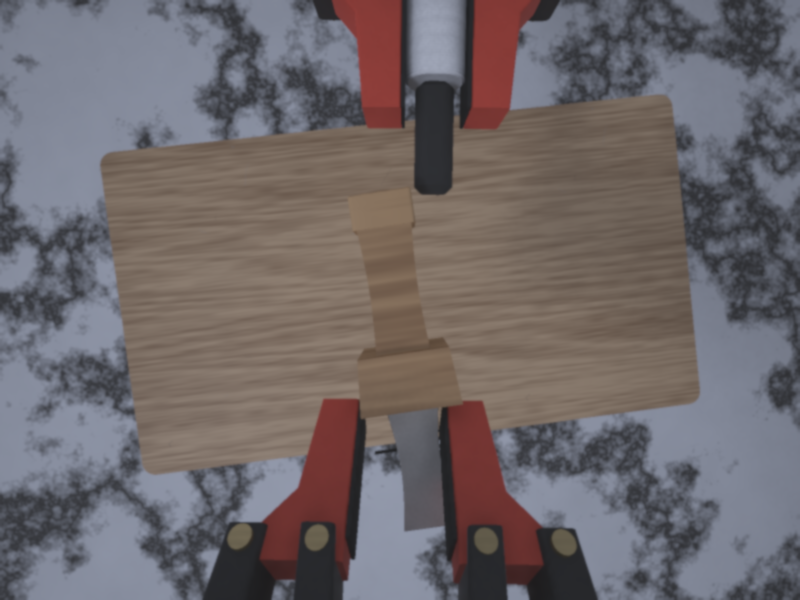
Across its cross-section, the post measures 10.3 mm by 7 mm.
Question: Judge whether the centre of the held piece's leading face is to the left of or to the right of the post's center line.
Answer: Left

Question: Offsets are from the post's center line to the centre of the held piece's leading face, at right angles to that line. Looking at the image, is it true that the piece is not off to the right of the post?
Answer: Yes

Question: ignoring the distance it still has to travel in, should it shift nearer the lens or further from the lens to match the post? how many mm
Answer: further from the lens, 3.6 mm

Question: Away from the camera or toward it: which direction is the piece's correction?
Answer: Away from the camera.

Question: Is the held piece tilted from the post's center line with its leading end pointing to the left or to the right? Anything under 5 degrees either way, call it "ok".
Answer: Left

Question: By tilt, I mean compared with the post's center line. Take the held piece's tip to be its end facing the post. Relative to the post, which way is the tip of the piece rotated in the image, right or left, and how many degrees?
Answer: Left, 9 degrees

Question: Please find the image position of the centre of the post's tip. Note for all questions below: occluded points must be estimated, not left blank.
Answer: (433, 193)

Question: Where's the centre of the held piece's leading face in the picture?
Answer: (380, 196)

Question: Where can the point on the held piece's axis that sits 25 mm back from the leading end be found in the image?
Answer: (394, 291)

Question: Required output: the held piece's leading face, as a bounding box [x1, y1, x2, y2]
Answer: [346, 186, 410, 205]

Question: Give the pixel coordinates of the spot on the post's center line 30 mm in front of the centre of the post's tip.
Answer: (431, 305)

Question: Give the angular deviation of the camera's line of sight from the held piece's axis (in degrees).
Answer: 78

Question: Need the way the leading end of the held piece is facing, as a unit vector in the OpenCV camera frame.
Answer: [-0.15, -0.99, -0.05]

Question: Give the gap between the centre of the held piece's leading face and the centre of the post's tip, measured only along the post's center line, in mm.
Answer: 1.5

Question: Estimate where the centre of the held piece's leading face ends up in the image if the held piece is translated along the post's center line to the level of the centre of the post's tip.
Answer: (380, 190)

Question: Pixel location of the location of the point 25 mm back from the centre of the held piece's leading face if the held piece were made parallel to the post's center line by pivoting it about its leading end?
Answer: (379, 292)
